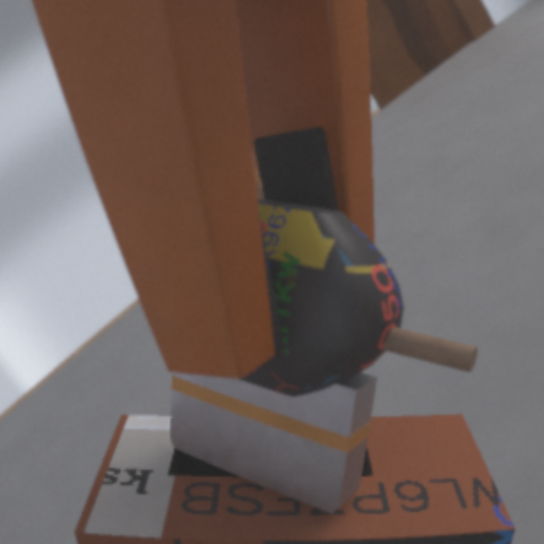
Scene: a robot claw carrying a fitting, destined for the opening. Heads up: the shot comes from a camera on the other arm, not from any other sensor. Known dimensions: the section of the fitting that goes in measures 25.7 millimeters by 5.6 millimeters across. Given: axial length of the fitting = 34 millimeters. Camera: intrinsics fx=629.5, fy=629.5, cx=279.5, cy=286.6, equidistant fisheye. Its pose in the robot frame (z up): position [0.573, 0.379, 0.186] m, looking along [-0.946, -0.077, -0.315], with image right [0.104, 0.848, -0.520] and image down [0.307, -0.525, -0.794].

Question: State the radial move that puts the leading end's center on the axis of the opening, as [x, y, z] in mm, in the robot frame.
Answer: [-2.8, 1.5, -0.8]
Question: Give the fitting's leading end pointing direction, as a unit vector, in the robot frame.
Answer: [0.09, -0.61, -0.79]
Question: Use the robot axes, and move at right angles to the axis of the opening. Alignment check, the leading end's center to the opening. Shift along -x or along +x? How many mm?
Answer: -x, 3 mm
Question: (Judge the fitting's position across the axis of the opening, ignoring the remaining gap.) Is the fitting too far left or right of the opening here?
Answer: left
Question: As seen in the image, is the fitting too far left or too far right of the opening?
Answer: Too far left
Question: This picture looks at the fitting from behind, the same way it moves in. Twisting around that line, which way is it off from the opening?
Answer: Clockwise.
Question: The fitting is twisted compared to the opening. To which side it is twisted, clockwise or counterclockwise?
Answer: Clockwise
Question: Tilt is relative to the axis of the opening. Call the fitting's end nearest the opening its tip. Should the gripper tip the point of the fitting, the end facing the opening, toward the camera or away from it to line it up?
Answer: Away from it
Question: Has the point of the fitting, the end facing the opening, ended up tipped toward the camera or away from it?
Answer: Toward the camera
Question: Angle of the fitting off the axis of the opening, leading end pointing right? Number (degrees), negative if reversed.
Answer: -5.7
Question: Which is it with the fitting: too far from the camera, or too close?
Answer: Too close to the camera, 3 mm.
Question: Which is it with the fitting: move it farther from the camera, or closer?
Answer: Move it farther from the camera, 3 mm.
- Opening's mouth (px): [270, 462]
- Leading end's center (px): [259, 471]
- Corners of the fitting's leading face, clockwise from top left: [173, 447], [198, 435], [352, 495], [332, 513]
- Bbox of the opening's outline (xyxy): [167, 446, 373, 476]
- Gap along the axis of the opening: 1 mm
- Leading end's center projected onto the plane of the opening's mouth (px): [259, 475]
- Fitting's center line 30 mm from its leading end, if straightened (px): [255, 246]
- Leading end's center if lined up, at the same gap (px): [270, 458]
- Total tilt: 9.6°
